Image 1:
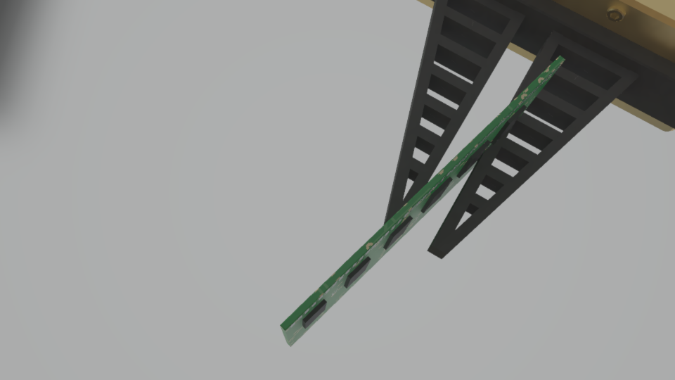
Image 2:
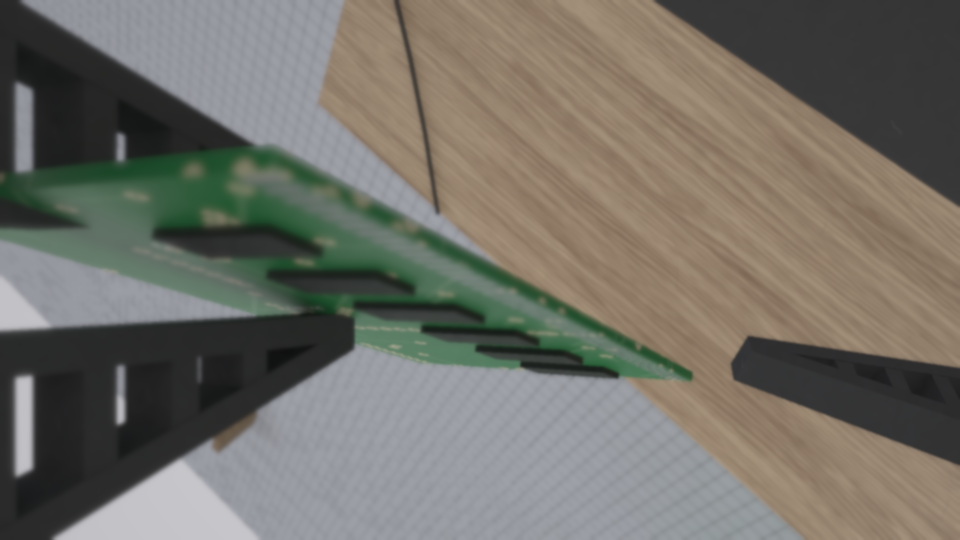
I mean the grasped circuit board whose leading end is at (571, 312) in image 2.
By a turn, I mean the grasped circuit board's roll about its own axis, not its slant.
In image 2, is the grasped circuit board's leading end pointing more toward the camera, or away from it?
toward

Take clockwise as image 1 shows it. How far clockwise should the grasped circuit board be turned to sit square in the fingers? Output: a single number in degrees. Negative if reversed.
-15

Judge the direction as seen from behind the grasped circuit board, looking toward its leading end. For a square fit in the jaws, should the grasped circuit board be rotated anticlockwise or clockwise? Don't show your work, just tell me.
clockwise
